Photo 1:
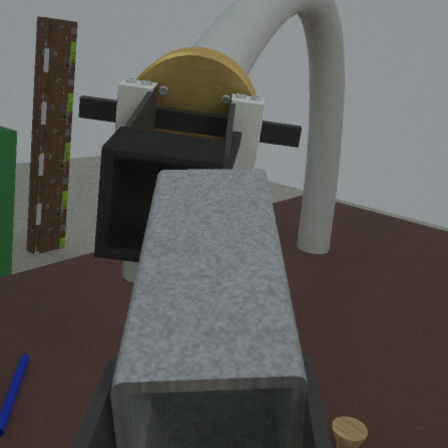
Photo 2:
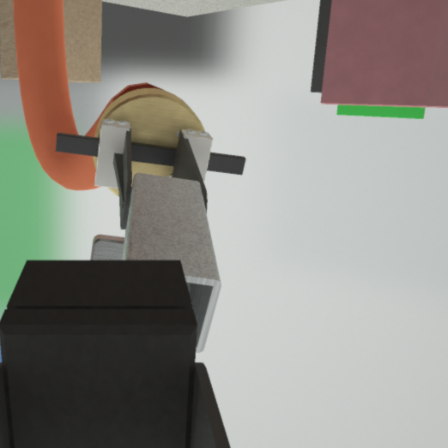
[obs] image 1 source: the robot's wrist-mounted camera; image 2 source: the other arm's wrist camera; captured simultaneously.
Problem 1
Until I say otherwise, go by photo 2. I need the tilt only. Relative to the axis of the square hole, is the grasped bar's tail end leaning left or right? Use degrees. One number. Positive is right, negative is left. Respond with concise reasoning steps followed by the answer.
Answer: Tip at (165, 312)
50 mm back along its center line: (162, 230)
If it were straight, that would be at (154, 244)
The difference has a component of 8.5 px right
At about 2.4 px/mm, that's 8.5 / 2.4 = 3.5 mm
Its tail end leans asin(3.5 / 50) = 4° that way, so its tip points left
Final answer: 4
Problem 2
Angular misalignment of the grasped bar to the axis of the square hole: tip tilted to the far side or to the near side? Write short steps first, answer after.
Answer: Tip at (165, 312)
50 mm back along its center line: (162, 230)
If it were straight, that would be at (154, 244)
The difference has a component of 14.0 px to the near side
At about 2.2 px/mm, that's 14.0 / 2.2 = 6.4 mm
Its tail end leans asin(6.4 / 50) = 7° that way, so its tip points to the far side
Final answer: far side
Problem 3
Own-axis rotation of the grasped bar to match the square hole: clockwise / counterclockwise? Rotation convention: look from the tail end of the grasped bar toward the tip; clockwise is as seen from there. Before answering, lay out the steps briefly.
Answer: Across its tip, its midline runs from (118, 305) to (212, 319)
Matched to the square hole, that would run from (117, 310) to (213, 314)
So it's rolled about 8° counterclockwise
Final answer: clockwise
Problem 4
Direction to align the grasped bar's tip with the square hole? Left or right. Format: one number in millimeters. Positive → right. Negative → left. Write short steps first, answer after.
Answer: Tip at (165, 312), square hole at (104, 325)
Gap along the axis ≈ 20.8 mm
Pushed straight in, it lands at (171, 355)
Its miss has a component of 65.6 px right
Scale that way ≈ 3.74 px/mm
Offset = 65.6 / 3.74 = 17.5 mm
Final answer: -17.5
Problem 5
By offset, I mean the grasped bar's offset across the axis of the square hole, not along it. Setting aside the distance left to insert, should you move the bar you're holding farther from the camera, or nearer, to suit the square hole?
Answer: Nearer
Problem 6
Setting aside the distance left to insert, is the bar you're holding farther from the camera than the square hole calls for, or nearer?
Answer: Farther
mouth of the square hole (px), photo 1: (157, 211)
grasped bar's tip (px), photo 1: (213, 216)
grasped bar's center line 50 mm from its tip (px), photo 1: (212, 347)
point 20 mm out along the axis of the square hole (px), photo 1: (146, 238)
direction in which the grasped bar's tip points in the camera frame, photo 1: [-0.07, -0.41, 0.91]
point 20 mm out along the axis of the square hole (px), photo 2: (107, 286)
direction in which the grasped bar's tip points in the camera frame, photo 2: [-0.06, 0.43, -0.90]
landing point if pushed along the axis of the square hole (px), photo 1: (216, 190)
